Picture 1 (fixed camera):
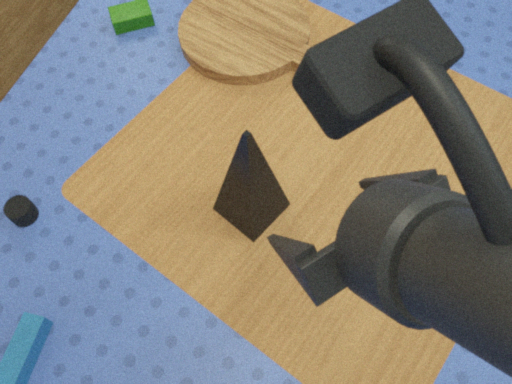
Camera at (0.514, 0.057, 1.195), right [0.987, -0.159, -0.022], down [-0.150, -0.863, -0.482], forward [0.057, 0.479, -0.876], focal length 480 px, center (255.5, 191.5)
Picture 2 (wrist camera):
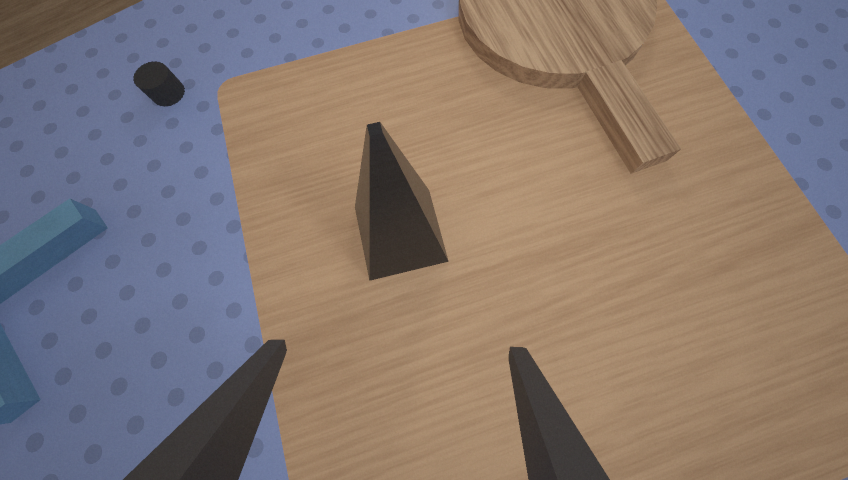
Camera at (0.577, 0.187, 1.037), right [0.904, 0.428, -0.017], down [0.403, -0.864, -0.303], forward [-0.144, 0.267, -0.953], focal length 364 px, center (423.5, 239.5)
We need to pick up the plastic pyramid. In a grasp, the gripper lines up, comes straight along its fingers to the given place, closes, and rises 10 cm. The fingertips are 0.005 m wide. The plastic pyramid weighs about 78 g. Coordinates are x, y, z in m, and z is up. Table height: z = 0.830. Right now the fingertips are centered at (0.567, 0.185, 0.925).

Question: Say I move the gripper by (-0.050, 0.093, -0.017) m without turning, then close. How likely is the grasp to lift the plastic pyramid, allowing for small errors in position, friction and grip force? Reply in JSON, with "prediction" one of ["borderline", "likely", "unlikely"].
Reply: {"prediction": "likely"}
